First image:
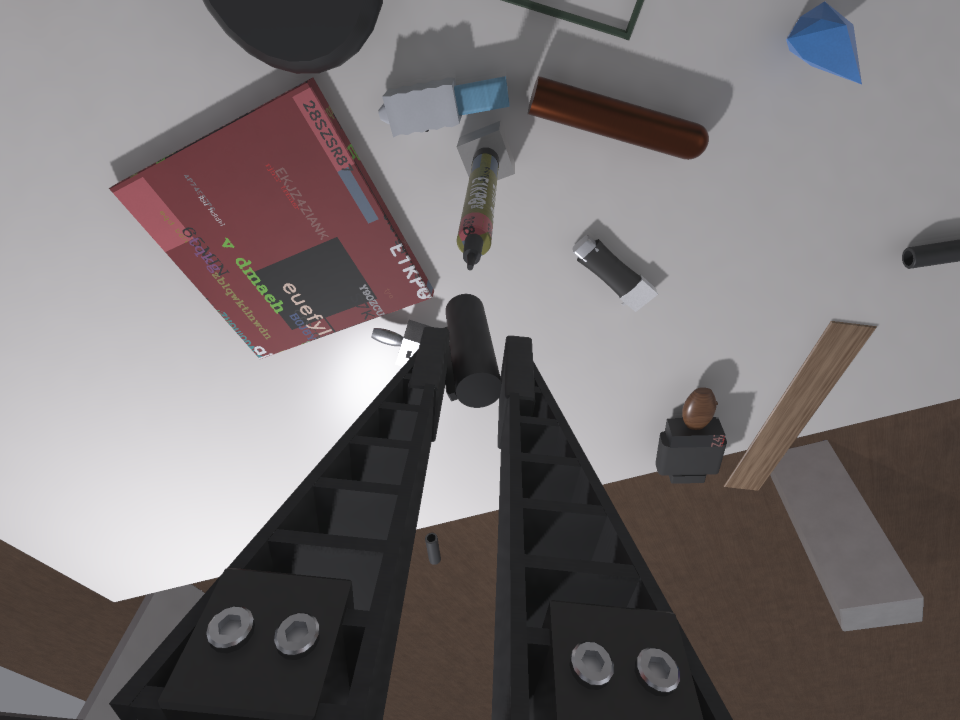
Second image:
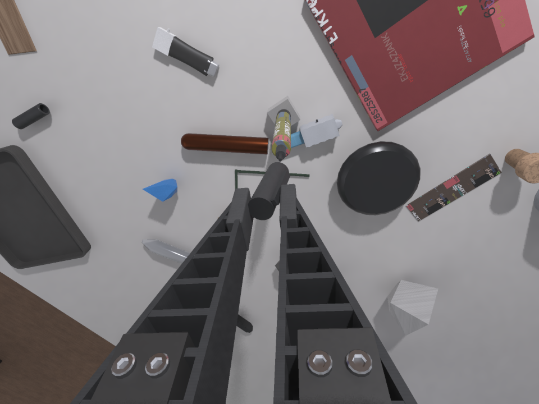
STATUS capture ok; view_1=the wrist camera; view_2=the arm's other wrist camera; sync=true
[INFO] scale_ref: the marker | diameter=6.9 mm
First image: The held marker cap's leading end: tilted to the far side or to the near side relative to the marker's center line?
Far side

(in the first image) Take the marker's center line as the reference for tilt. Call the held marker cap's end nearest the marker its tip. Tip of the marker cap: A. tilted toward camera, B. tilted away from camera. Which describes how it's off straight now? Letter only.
B

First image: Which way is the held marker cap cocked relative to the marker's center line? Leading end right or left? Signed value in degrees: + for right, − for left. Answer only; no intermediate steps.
-10.3

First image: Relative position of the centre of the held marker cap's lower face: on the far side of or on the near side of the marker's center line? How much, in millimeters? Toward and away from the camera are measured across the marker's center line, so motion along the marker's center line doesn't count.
Far side, 2.1 mm

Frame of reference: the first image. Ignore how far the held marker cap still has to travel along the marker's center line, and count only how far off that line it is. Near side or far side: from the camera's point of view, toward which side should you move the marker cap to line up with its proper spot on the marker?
Near side

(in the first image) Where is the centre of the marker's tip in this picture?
(470, 267)

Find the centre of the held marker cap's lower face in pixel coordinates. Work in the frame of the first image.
(464, 309)

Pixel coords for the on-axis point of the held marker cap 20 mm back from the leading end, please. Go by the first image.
(471, 349)

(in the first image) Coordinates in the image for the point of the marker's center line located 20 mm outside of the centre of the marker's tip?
(465, 299)

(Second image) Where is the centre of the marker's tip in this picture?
(280, 159)

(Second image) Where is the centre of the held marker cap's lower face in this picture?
(278, 171)

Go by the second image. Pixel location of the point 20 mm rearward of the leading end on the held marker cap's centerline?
(269, 189)

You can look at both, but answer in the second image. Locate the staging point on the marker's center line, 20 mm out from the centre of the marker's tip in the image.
(279, 173)

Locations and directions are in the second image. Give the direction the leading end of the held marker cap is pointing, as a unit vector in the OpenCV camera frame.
[0.24, -0.52, 0.82]

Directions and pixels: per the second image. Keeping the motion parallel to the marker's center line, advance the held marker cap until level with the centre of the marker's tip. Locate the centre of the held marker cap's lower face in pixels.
(279, 156)

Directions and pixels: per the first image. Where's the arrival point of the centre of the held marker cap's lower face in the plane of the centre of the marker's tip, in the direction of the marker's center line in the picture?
(469, 273)

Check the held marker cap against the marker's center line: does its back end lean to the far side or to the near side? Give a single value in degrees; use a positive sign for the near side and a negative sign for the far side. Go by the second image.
-3.1

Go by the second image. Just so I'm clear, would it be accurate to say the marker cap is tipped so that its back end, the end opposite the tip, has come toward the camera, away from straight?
No
